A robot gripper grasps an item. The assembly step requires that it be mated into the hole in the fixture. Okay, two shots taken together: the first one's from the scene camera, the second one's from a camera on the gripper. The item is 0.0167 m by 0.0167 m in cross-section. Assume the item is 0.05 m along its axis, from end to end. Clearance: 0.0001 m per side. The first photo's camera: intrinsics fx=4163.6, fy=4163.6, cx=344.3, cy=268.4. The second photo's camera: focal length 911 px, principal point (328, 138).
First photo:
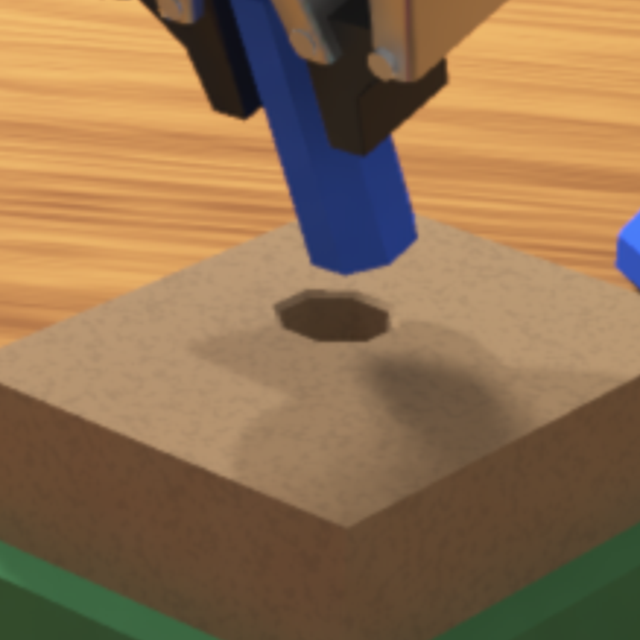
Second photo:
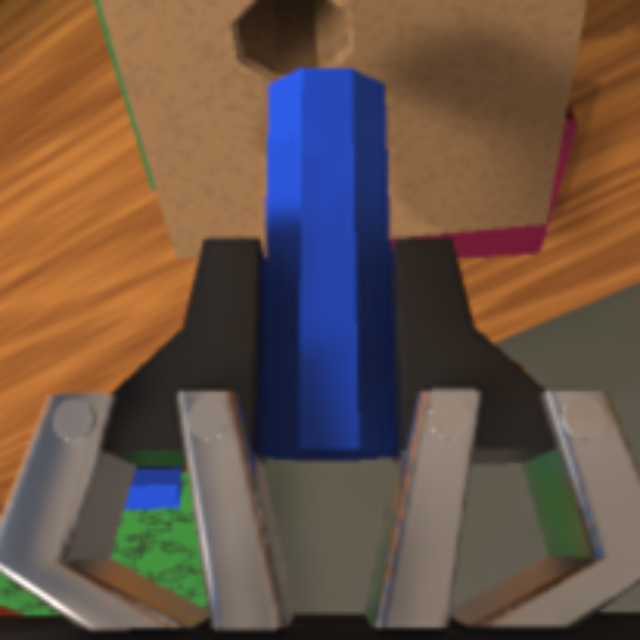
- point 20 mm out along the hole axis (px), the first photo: (342, 195)
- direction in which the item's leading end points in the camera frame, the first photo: [0.23, 0.78, 0.58]
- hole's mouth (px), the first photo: (336, 315)
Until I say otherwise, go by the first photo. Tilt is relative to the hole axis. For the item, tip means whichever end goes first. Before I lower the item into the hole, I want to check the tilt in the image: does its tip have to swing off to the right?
No
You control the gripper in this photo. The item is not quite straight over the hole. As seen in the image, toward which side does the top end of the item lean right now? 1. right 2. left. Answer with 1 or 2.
2
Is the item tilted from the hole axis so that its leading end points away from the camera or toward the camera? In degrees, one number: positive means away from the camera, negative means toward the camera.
13
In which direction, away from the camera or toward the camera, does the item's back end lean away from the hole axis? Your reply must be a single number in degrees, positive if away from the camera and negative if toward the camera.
-13
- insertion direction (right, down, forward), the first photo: [-0.05, 0.91, 0.40]
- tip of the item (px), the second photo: (327, 95)
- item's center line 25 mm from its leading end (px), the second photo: (328, 259)
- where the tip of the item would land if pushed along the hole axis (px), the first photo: (358, 323)
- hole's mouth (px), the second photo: (293, 37)
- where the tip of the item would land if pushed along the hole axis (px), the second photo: (321, 34)
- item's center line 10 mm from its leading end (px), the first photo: (347, 186)
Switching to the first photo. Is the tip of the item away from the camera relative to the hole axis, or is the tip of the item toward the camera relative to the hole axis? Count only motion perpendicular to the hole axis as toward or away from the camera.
toward
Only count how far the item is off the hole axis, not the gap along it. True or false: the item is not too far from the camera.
True
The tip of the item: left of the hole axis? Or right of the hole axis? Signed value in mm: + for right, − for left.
3
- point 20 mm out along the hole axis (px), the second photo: (300, 126)
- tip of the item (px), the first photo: (362, 239)
